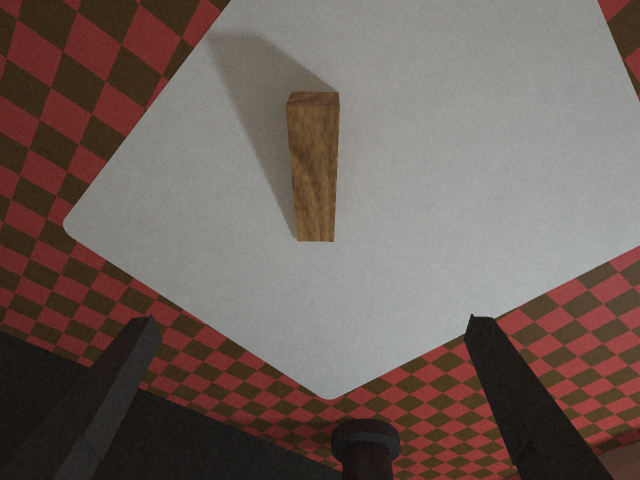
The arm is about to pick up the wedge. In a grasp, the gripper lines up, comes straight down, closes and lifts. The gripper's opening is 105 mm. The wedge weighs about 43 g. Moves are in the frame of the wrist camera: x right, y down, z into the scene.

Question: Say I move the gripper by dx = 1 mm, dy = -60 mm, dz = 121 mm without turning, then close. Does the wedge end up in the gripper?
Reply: No

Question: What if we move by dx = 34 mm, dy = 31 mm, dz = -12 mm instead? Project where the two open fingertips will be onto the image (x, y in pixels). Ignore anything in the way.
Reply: [250, 436] and [598, 440]

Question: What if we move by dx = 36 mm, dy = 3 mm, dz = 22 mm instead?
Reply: [270, 322] and [534, 321]
